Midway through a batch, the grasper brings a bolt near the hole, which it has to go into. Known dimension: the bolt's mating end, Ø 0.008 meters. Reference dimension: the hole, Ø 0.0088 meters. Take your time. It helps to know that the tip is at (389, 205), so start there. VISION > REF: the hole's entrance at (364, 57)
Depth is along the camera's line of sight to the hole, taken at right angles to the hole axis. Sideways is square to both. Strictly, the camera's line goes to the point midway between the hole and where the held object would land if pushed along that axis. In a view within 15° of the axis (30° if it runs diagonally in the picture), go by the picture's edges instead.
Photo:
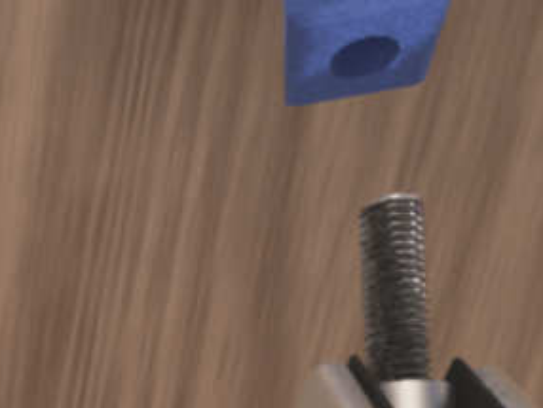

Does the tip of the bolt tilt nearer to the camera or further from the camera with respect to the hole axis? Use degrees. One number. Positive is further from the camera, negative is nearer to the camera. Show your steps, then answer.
Tip at (389, 205)
20 mm back along its center line: (396, 352)
If it were straight, that would be at (396, 352)
The difference has a component of 0.0 px nearer to the camera
At about 1.71 px/mm, that's 0.0 / 1.71 = 0.0 mm
Its rear end leans asin(0.0 / 20) = 0° that way
Answer: 0
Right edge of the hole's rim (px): (400, 47)
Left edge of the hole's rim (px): (329, 66)
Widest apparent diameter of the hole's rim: 73 px
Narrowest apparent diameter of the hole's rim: 36 px
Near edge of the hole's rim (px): (362, 38)
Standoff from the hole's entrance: 21.8 mm
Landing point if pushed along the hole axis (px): (383, 53)
